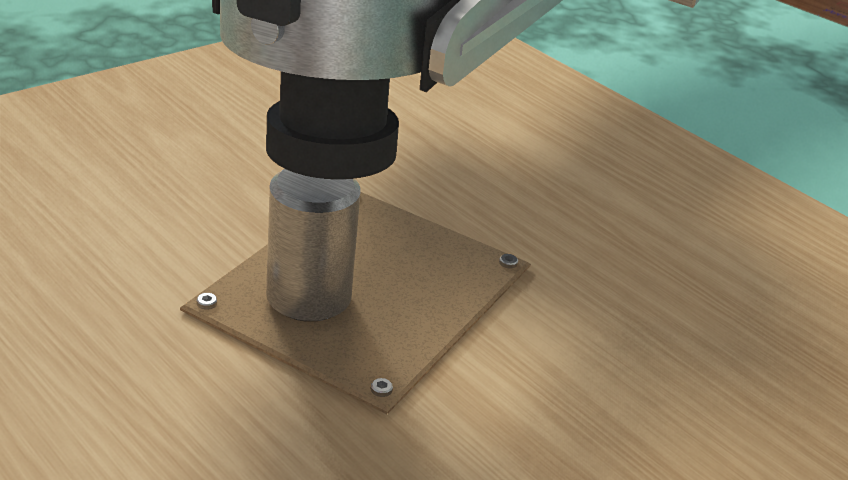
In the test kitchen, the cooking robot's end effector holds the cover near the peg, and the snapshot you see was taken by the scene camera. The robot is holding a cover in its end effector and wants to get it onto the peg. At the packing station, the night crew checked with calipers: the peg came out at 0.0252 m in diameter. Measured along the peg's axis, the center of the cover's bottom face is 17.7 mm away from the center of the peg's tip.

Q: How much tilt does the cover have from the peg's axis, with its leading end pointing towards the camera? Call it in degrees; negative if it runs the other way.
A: 6

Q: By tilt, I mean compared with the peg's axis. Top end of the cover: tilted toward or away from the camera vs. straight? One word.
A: away

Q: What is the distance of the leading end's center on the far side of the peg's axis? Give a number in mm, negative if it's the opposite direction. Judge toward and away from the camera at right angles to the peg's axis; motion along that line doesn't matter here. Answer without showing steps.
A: -13.3

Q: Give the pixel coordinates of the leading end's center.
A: (331, 151)

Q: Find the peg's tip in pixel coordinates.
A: (315, 181)

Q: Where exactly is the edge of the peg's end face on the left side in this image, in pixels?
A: (277, 179)

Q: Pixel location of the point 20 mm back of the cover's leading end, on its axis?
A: (335, 78)

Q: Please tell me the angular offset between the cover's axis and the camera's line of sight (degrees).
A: 66

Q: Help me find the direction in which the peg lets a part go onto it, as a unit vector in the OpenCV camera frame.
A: [-0.10, 0.82, 0.56]

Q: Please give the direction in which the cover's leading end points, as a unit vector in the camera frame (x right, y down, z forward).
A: [-0.09, 0.88, 0.47]

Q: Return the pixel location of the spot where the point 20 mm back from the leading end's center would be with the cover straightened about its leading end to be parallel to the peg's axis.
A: (336, 81)

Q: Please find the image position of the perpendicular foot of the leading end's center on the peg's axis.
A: (319, 125)

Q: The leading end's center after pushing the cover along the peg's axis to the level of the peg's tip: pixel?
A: (327, 208)
